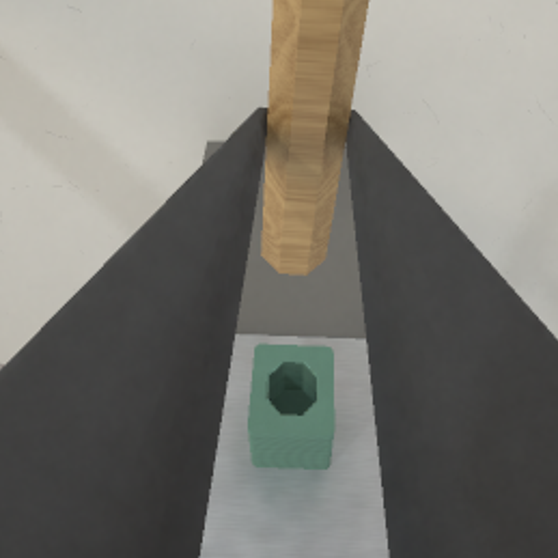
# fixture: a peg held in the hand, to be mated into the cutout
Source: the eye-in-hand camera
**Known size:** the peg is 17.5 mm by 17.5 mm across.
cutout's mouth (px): (292, 387)
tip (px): (293, 245)
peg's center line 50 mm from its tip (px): (307, 112)
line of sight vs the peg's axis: 34 degrees
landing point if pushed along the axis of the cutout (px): (292, 387)
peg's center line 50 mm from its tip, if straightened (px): (295, 112)

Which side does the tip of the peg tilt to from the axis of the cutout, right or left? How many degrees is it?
left, 3 degrees

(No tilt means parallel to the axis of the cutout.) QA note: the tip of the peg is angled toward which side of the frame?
Left
